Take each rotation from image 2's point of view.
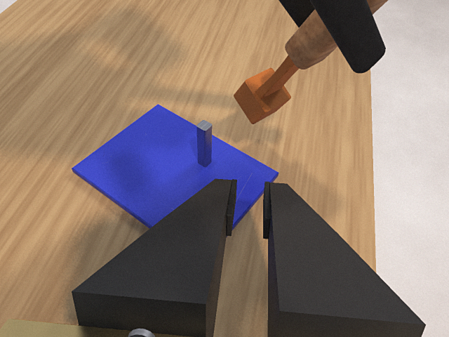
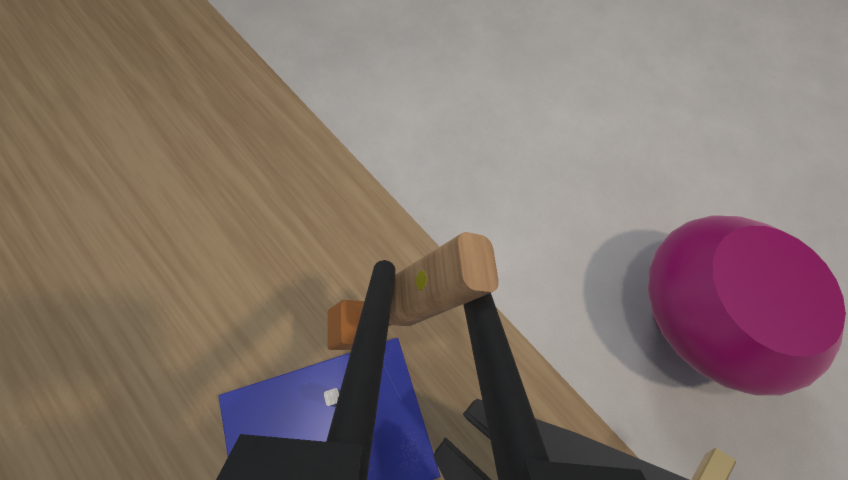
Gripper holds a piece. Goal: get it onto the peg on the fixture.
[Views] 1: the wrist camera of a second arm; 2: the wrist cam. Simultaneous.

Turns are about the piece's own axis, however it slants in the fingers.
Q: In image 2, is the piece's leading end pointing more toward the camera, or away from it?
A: away

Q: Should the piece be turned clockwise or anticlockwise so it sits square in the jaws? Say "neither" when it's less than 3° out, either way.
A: clockwise
